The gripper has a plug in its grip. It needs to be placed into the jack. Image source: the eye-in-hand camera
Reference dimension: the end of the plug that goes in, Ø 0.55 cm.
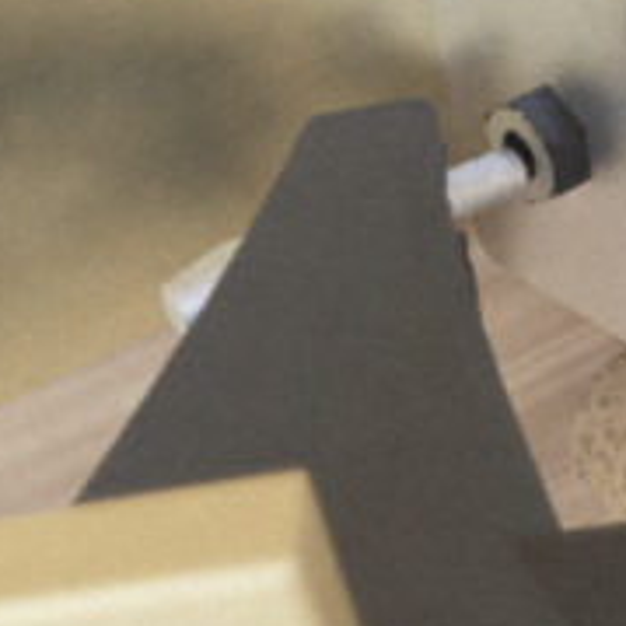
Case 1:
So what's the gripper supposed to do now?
Tilt the plug's tail end 4.5° toward the bottom of the picture and 3.5° toward the viewer, pivoting on its tip. Shift the plug 1.2 mm toward the top of the picture and 0.8 mm toward the viewer. Then guide it straight in.
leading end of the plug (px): (519,168)
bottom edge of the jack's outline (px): (532,180)
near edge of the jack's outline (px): (532,148)
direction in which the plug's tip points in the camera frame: [0.85, -0.36, 0.37]
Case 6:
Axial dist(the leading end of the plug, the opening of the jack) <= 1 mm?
yes
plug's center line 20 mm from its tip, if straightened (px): (370,246)
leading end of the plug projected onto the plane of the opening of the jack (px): (522,167)
